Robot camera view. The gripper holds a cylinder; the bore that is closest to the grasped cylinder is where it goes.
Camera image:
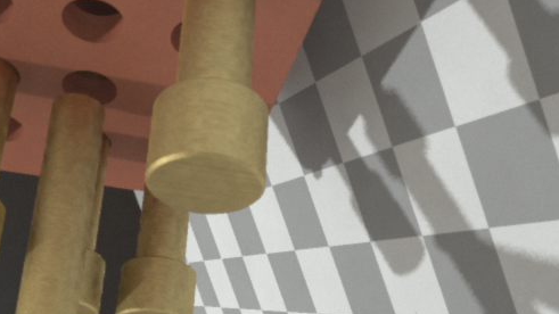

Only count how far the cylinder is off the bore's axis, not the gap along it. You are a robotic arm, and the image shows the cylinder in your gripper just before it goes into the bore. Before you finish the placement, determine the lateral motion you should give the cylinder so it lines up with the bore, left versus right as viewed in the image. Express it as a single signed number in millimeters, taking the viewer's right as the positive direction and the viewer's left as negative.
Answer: +1.5 mm

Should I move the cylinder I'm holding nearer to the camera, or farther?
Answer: I should move it nearer.

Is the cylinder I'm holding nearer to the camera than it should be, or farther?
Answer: It's farther than it should be.

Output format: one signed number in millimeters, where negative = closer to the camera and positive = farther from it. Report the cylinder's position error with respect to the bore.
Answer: 1.0
